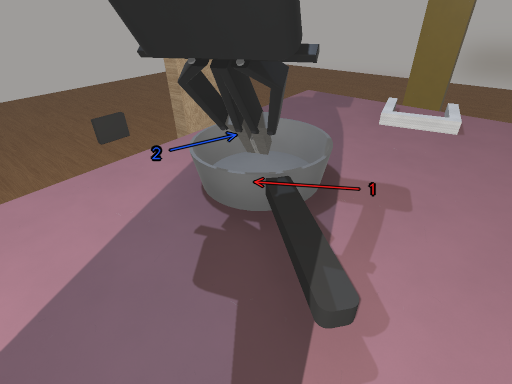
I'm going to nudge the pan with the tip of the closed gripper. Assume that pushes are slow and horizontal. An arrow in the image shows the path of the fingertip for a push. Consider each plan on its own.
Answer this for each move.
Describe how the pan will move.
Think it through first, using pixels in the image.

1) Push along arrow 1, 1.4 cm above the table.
Center of mass: (262, 168)
Path: (358, 189) to (255, 181)
Looking along the push, its line passes 2.6 cm left of the center of mass.
Pushing on the left turns it clockwise.
Answer: It slides, and turns clockwise by about 35° (seen from above).

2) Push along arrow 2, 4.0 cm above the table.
Center of mass: (262, 168)
Path: (170, 150) to (235, 134)
Looking along the push, its line passes 4.8 cm left of the center of mass.
Pushing on the left turns it clockwise.
Answer: It slides, and turns clockwise by about 30° (seen from above).
